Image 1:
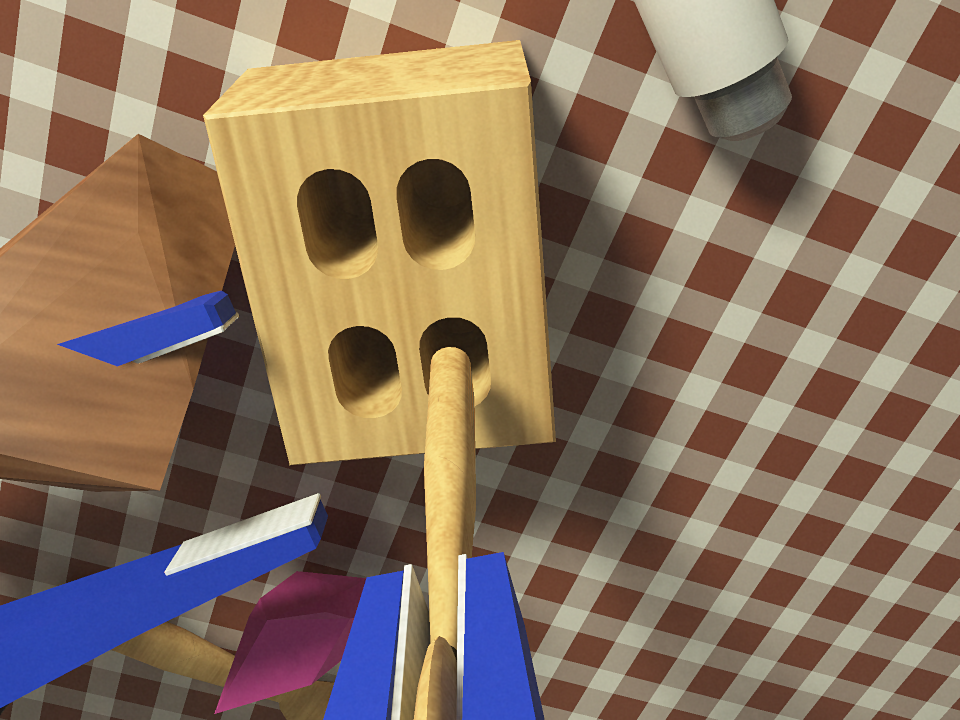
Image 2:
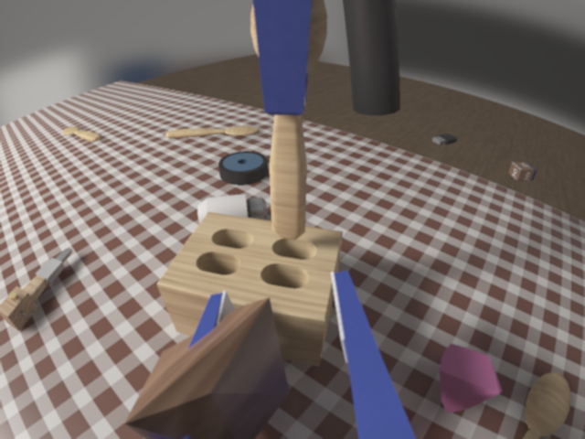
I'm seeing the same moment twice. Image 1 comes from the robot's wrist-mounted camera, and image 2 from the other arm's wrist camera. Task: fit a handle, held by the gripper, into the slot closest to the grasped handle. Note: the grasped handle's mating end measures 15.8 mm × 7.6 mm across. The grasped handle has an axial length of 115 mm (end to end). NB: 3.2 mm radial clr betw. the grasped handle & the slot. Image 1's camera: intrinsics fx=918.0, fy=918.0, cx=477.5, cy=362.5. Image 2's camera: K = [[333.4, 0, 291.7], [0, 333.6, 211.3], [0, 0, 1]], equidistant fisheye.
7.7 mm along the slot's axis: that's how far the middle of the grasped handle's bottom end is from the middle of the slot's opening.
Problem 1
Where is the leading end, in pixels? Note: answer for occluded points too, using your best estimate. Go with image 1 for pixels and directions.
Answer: [453, 372]
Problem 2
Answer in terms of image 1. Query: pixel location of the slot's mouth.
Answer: [455, 365]
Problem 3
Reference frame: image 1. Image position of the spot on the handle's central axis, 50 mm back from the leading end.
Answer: [449, 540]
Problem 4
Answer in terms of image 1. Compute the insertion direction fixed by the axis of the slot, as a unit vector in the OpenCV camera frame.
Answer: [-0.01, -0.49, 0.87]
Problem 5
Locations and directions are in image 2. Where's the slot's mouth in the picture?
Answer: [294, 248]
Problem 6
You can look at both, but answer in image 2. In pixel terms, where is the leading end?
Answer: [288, 235]
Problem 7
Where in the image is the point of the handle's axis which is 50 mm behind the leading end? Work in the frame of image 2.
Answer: [288, 137]
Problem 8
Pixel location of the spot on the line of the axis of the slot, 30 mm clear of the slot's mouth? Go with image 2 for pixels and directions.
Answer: [294, 196]
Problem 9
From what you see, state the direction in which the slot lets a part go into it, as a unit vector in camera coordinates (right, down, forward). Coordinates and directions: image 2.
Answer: [0.00, 0.82, 0.58]
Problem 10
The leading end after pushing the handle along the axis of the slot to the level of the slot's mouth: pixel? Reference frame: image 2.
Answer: [288, 247]
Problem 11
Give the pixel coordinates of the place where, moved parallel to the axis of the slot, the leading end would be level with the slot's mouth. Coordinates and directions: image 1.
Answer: [453, 353]
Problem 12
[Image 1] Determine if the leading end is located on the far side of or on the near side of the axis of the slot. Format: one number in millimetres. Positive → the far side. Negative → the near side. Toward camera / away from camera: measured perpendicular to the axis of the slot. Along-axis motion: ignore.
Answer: -2.7
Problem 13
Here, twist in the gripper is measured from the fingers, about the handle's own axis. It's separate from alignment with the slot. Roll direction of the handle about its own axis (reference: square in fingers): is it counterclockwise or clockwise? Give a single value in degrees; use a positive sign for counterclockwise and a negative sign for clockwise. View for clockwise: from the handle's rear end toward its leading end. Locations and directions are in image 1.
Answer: -7.6
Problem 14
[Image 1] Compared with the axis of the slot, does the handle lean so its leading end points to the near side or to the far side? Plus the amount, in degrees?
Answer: 0.0 degrees
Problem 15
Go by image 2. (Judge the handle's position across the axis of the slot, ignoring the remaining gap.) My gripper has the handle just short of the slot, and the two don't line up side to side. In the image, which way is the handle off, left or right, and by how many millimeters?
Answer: Left, 2.7 mm
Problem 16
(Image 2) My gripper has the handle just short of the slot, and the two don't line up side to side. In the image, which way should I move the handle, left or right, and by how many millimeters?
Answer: Right, 2.7 mm
